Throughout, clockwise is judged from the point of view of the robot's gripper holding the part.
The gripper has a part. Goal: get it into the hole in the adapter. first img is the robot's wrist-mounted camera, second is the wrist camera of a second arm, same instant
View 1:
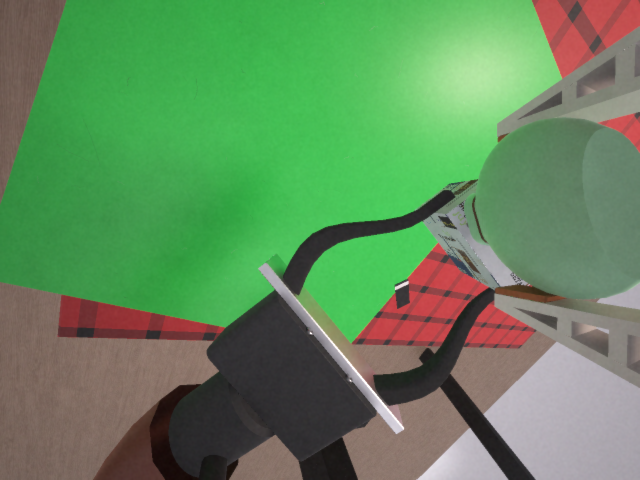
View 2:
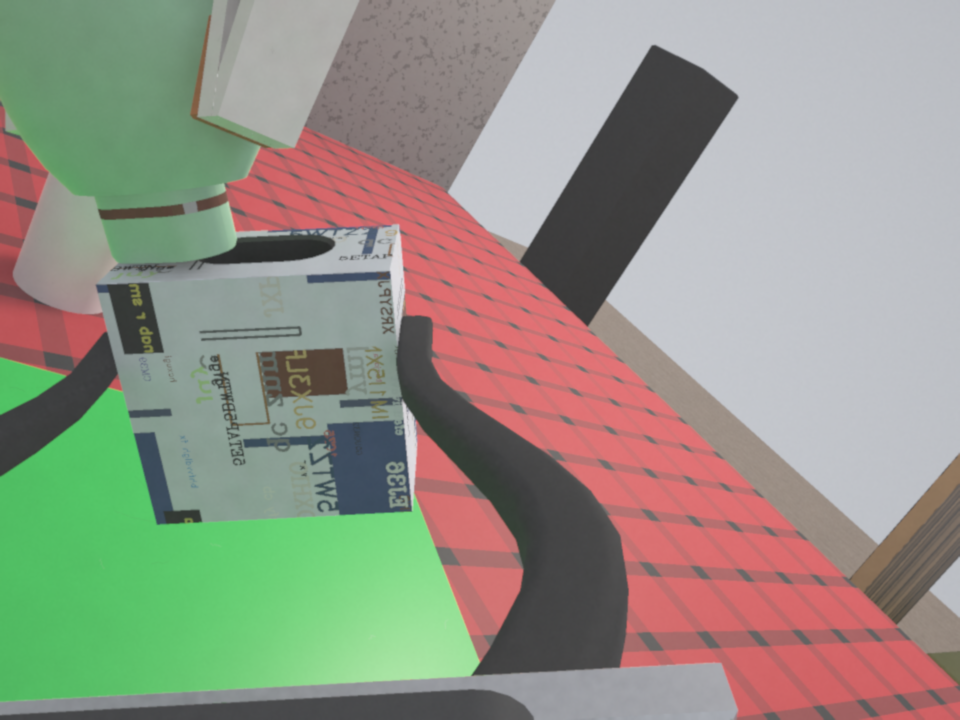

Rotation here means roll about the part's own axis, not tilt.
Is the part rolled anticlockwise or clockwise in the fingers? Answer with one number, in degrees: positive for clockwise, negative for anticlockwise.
-16.4

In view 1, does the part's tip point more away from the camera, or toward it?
away

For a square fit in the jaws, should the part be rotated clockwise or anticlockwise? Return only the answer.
clockwise
